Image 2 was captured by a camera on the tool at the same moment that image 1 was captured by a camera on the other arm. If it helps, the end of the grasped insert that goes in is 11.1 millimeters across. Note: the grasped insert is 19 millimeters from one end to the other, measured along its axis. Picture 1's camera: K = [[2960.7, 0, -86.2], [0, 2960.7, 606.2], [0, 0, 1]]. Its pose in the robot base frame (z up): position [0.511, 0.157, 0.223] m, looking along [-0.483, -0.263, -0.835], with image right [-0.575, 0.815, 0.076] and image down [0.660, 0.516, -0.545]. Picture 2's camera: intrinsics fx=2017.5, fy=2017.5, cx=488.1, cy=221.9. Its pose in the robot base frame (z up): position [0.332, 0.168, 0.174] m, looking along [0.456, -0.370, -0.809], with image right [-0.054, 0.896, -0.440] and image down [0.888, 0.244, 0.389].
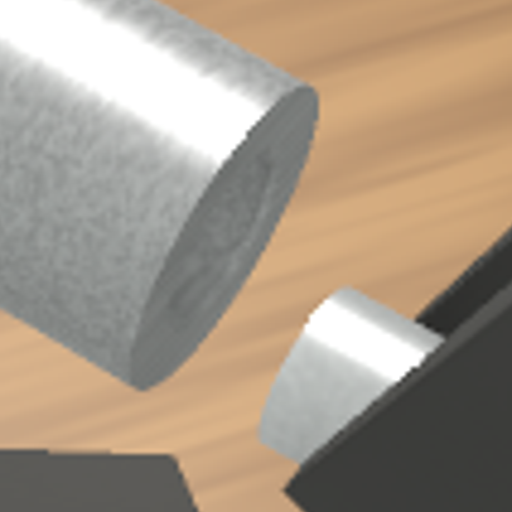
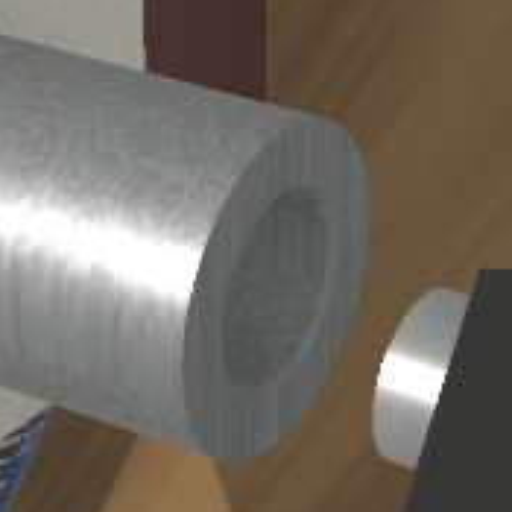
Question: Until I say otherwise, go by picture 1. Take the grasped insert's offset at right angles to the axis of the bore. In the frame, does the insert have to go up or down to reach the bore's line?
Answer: It has to go up in the frame.

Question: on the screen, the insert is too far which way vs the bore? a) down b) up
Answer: a

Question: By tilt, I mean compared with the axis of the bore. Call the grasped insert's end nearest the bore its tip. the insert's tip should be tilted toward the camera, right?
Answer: yes

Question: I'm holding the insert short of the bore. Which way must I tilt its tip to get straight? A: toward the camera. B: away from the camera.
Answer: A

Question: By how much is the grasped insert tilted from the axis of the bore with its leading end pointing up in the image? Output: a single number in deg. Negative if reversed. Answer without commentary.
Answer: -1

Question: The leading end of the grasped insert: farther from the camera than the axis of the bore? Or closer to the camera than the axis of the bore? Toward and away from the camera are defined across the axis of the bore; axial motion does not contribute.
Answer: Closer
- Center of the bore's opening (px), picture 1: [225, 240]
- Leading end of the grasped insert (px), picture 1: [306, 365]
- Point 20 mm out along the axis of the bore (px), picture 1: [497, 397]
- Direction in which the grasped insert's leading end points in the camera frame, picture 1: [-0.81, -0.50, 0.30]
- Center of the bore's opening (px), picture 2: [282, 291]
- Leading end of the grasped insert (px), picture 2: [419, 374]
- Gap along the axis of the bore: 8.9 mm
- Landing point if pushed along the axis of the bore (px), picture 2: [295, 336]
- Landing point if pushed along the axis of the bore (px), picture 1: [187, 296]

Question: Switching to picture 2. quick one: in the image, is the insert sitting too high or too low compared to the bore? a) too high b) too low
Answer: b

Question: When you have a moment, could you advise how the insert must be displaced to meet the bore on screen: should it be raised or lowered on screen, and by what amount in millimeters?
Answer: Raised, 2.4 mm
